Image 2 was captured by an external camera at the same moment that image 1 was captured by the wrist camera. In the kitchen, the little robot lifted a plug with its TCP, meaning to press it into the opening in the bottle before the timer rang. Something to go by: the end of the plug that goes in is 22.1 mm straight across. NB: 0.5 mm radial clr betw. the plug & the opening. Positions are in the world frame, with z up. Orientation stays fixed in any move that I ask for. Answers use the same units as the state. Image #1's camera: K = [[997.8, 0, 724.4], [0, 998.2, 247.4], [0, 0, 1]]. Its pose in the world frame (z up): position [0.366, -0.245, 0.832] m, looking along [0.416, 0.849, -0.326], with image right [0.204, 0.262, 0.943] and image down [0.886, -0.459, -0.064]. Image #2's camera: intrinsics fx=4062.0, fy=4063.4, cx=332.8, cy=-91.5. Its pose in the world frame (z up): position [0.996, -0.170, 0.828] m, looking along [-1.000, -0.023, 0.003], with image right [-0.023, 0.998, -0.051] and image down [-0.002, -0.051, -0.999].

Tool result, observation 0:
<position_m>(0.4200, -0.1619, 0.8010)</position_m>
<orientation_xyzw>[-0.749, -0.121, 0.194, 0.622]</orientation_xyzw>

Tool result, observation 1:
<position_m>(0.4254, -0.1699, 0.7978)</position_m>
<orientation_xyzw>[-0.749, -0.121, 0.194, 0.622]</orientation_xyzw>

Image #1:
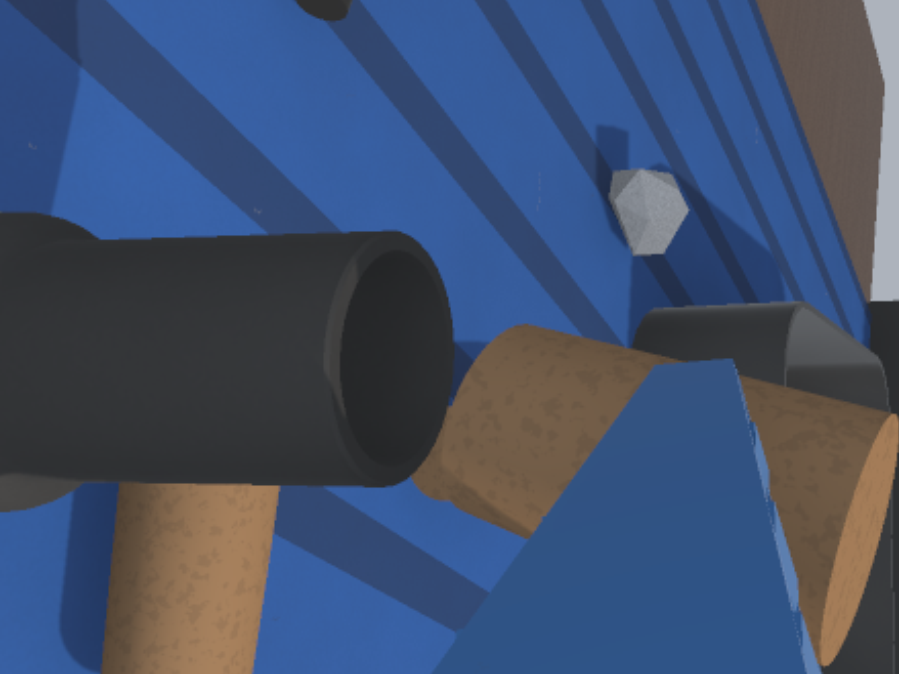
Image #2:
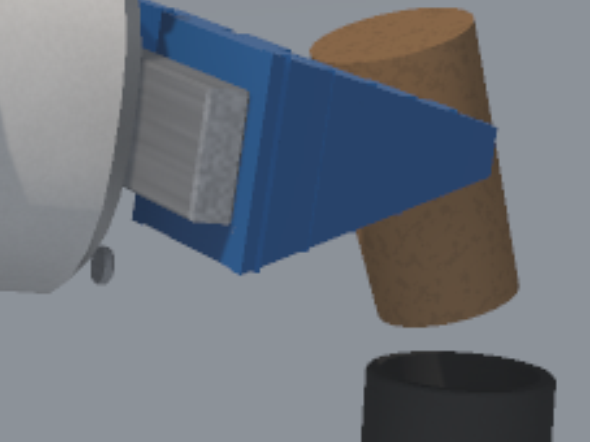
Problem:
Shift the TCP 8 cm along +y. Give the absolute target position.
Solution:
(0.4254, -0.0899, 0.7978)
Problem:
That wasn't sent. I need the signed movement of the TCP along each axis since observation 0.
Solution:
(0.0054, -0.0080, -0.0032)
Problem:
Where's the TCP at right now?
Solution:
(0.4254, -0.1699, 0.7978)
